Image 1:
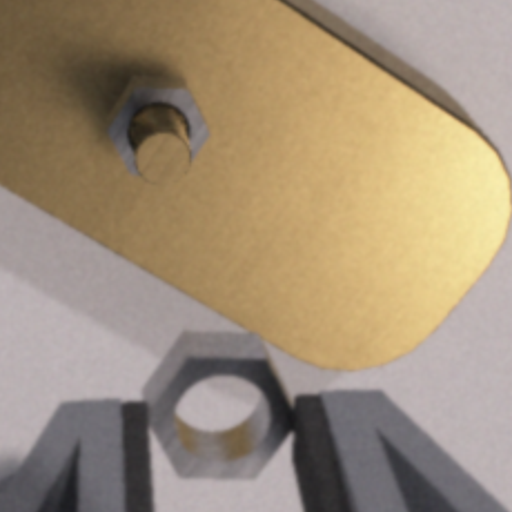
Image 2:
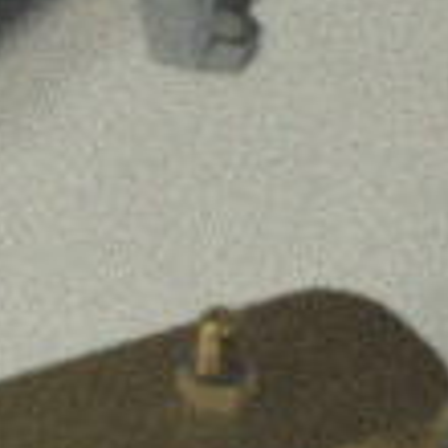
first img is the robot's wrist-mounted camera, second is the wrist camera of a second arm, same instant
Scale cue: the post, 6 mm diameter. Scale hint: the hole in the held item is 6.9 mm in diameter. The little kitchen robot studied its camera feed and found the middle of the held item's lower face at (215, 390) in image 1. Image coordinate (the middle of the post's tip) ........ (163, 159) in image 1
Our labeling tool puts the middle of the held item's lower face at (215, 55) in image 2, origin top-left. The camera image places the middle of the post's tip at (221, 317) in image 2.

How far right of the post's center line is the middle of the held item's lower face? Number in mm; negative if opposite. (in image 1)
1

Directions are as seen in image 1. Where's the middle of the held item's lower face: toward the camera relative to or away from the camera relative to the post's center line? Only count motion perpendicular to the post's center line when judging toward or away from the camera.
Away

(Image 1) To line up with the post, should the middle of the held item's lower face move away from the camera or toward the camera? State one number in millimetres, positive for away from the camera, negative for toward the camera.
-3

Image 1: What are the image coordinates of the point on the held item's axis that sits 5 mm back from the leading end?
(222, 419)

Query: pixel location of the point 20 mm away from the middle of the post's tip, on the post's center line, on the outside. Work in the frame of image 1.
(175, 232)

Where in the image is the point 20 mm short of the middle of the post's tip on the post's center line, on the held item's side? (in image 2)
(230, 203)

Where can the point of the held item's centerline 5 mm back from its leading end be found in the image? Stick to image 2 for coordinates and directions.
(220, 23)

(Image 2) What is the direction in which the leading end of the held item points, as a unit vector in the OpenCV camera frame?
[-0.02, 0.83, 0.56]

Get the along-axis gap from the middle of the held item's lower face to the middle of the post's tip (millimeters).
44

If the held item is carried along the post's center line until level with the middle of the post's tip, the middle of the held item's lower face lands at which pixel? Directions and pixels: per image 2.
(196, 316)

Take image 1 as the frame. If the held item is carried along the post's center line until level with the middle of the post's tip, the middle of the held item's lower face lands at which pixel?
(177, 188)
